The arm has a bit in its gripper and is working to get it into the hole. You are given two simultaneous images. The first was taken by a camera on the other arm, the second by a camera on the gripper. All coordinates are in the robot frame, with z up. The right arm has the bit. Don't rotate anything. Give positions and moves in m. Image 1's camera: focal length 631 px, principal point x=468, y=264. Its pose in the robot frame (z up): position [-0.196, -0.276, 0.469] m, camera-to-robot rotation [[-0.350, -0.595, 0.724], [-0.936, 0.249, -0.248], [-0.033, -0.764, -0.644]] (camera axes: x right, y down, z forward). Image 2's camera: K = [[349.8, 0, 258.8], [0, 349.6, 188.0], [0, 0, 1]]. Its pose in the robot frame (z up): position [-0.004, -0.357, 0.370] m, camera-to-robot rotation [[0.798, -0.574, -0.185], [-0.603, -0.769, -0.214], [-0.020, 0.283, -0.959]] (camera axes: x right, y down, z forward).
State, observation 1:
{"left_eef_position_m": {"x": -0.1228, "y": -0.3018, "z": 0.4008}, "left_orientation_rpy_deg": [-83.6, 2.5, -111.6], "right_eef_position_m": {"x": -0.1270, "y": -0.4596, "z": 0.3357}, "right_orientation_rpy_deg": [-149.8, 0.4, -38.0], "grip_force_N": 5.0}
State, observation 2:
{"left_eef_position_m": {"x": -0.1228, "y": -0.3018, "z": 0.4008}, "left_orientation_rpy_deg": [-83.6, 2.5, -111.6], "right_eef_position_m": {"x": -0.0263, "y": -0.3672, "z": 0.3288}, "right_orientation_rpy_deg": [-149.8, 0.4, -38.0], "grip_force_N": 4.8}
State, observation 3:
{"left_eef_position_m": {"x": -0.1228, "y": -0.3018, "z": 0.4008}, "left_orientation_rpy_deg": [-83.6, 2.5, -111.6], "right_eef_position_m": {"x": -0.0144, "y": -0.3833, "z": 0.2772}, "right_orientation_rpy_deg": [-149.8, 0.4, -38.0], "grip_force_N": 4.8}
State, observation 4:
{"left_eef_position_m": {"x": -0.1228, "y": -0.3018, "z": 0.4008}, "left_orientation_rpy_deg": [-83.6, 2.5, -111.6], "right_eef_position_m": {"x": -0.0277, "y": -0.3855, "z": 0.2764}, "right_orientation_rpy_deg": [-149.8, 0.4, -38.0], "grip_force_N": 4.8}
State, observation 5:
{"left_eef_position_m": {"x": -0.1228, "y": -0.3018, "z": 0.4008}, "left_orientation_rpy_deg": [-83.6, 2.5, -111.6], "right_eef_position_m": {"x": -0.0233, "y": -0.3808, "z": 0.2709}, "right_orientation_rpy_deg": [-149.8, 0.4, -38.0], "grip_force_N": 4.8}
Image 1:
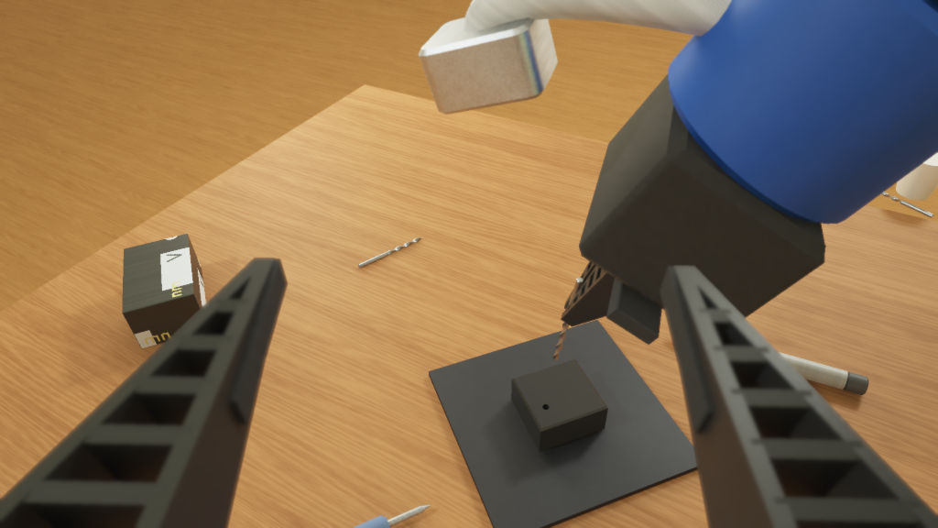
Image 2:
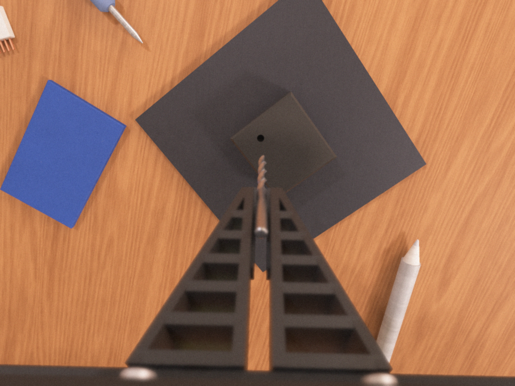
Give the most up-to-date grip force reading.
4.8 N
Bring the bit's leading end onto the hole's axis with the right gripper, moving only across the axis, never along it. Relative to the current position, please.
{"x": 0.0004, "y": 0.0027, "z": 0.0000}
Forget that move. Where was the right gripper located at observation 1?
{"x": -0.1270, "y": -0.4596, "z": 0.3357}
